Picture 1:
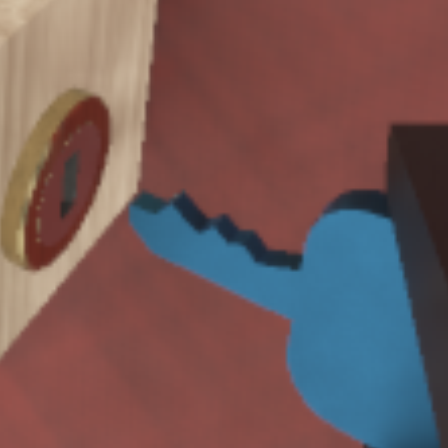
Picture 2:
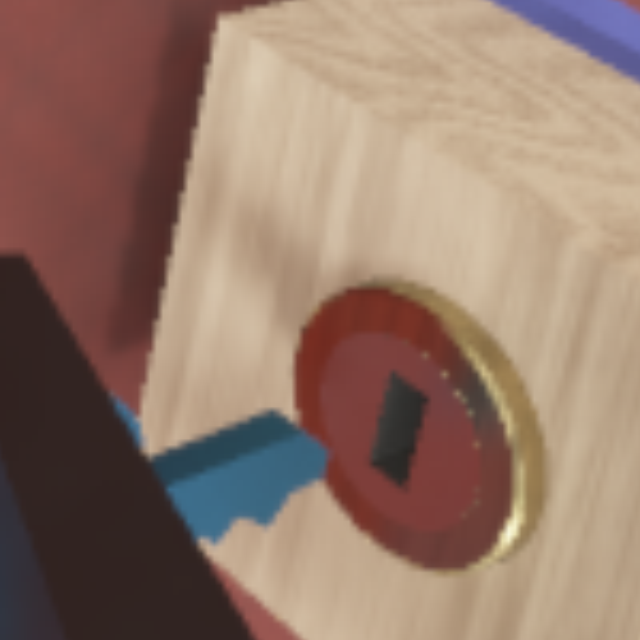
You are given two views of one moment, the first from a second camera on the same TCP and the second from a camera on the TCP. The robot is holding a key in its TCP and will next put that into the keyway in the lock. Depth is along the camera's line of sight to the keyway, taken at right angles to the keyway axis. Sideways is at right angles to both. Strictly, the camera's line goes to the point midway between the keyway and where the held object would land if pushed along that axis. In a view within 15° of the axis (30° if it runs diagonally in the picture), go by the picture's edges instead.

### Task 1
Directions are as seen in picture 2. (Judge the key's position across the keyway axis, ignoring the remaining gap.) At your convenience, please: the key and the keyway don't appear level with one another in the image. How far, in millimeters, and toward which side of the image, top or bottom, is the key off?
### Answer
Toward the top, 0.6 mm
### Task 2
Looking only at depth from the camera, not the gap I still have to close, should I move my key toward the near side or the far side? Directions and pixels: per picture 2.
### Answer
Toward the near side.
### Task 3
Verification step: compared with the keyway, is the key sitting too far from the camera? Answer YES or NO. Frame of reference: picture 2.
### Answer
YES
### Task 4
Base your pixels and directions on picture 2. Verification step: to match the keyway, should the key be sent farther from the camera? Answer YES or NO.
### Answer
NO
